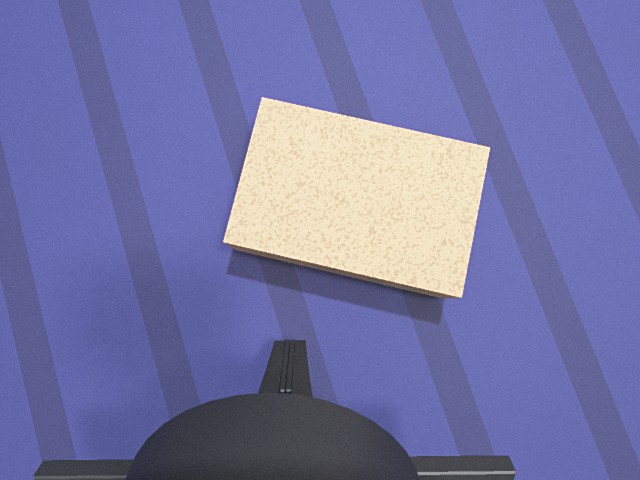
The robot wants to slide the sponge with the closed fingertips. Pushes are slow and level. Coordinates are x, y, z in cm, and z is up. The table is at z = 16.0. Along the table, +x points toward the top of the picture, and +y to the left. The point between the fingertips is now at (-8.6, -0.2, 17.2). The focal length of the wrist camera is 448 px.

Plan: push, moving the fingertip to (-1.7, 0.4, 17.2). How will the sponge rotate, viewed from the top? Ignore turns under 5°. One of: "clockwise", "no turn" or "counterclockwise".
clockwise
